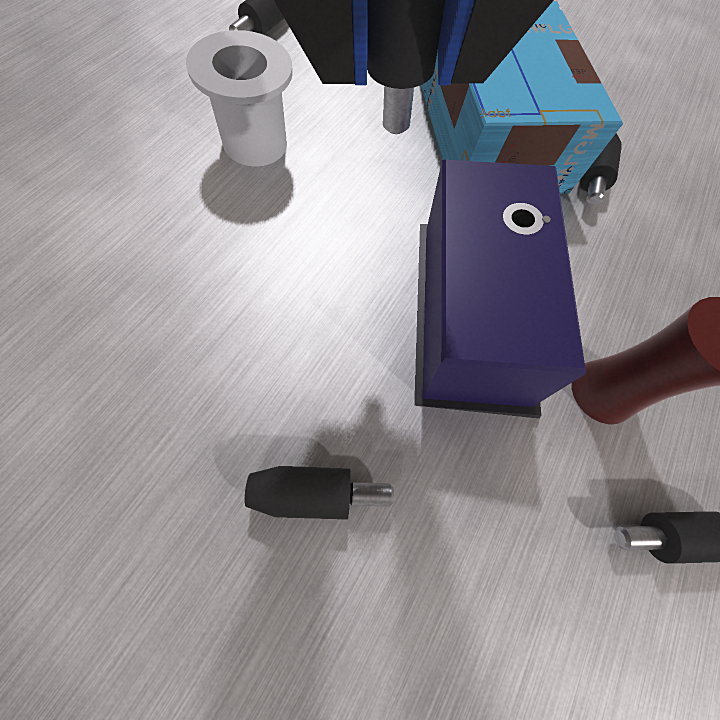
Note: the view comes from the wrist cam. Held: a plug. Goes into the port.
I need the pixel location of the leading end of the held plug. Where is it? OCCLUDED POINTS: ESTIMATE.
[396, 127]

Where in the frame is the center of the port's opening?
[523, 218]

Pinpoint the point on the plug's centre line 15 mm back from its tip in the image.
[402, 40]

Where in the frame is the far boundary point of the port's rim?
[525, 209]

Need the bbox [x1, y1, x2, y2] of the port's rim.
[511, 209, 535, 227]

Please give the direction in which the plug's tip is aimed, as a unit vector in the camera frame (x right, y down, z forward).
[0.01, 0.38, 0.92]

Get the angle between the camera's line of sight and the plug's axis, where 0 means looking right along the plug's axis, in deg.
55 degrees

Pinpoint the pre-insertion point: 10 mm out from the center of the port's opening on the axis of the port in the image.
[540, 187]

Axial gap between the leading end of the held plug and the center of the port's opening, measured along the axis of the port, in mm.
23 mm

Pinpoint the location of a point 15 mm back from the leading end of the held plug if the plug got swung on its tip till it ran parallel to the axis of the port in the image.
[403, 40]

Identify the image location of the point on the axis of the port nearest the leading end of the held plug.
[569, 133]

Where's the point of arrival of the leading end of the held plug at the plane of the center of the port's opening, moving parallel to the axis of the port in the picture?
[388, 213]

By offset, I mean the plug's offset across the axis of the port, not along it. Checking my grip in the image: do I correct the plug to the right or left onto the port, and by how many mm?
Right, 33 mm

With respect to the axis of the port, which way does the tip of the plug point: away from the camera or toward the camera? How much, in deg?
Toward, 1 degree

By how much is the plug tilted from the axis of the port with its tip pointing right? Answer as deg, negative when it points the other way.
1
